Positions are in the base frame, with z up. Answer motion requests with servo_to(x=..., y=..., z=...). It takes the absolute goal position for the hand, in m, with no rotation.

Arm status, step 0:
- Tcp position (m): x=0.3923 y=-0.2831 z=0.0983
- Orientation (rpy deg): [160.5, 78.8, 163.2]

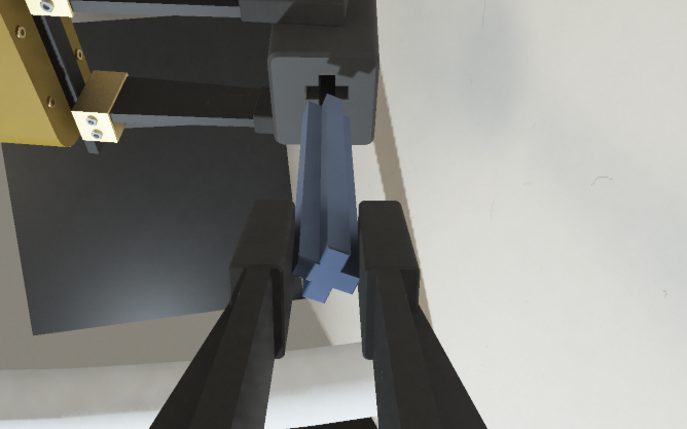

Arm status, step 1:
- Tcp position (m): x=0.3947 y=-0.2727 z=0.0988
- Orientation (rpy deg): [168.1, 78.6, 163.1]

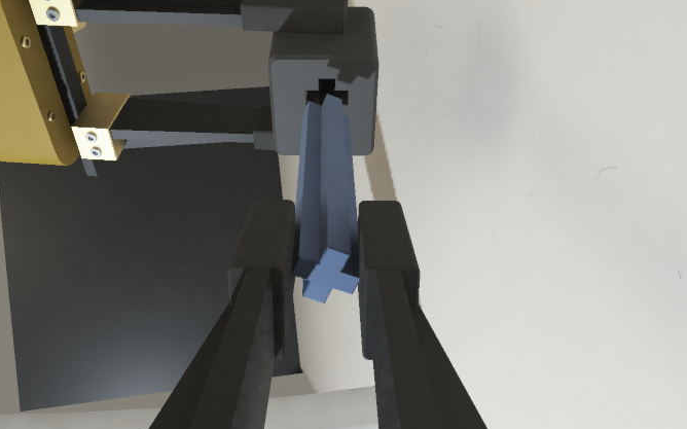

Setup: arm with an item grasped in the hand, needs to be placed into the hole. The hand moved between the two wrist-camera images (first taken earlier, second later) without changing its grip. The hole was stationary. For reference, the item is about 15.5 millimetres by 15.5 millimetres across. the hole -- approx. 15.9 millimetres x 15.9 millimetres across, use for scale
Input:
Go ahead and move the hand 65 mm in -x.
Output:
servo_to(x=0.3297, y=-0.2727, z=0.0988)

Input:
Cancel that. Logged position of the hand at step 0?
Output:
x=0.3923 y=-0.2831 z=0.0983
